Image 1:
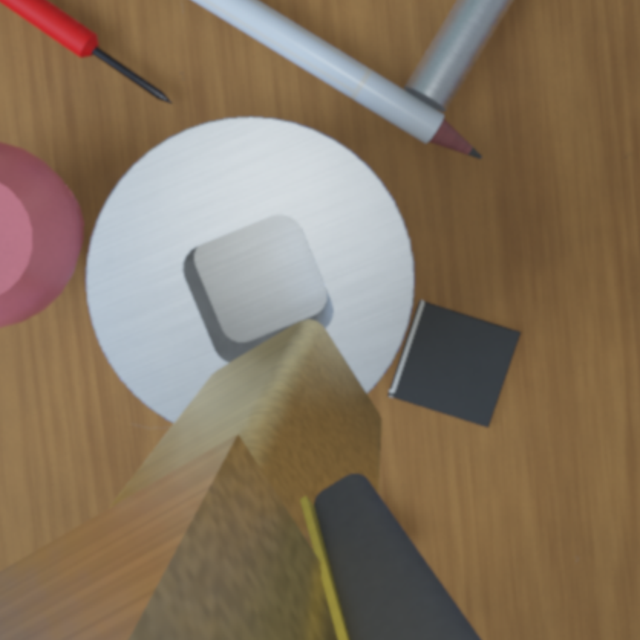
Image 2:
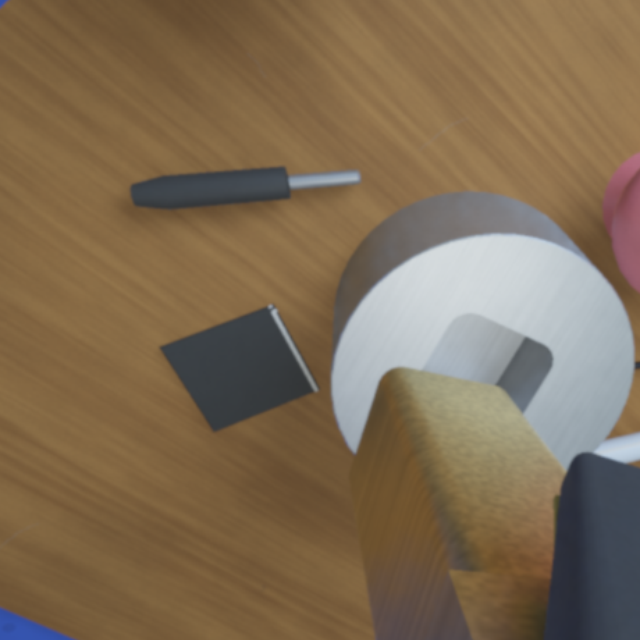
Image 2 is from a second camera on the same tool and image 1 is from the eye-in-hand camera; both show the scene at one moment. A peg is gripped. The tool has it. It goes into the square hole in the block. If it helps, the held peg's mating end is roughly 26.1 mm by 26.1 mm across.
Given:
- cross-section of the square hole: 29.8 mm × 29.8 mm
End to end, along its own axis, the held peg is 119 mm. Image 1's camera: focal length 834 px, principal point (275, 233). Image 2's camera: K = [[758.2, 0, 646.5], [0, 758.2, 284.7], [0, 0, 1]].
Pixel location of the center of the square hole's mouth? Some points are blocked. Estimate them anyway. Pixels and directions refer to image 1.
(258, 289)
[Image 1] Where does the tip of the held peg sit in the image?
(294, 403)
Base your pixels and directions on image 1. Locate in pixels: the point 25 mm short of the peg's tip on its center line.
(274, 453)
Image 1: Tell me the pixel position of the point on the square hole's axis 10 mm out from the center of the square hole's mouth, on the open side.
(257, 295)
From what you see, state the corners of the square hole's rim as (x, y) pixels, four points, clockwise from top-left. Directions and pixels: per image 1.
(174, 255), (293, 206), (341, 324), (223, 371)
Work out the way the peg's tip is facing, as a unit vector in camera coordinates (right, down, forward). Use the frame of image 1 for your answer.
[0.14, -0.12, 0.98]
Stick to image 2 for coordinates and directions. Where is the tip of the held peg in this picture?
(430, 436)
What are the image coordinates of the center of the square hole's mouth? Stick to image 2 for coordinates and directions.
(483, 378)
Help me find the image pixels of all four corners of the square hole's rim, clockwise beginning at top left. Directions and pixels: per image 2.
(460, 305), (561, 352), (503, 445), (399, 406)
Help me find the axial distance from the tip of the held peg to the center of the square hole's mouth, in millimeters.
39
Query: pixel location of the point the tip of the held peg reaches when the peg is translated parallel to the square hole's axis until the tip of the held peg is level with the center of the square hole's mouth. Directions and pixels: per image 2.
(415, 354)
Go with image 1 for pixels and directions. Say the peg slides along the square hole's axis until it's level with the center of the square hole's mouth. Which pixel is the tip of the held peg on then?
(291, 359)
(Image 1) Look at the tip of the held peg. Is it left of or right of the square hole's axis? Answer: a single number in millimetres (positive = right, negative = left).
8
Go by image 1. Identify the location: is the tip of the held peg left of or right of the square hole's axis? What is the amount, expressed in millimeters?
8 mm right
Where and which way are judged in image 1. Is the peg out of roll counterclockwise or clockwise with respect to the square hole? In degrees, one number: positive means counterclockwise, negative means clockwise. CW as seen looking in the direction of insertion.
10
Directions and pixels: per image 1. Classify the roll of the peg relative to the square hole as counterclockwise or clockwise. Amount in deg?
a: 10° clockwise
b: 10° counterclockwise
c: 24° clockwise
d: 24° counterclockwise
b
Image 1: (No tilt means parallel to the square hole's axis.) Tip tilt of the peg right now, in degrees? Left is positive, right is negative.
-8°
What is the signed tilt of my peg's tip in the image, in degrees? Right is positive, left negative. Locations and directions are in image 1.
8°
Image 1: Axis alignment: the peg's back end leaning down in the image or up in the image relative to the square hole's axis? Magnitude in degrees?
3° down
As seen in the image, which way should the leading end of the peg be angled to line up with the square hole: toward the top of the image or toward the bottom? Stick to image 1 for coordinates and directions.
bottom
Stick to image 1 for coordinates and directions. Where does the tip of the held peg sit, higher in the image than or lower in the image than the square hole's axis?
lower
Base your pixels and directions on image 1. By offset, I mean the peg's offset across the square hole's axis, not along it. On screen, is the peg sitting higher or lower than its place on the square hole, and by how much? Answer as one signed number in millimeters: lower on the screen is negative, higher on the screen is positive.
-17 mm
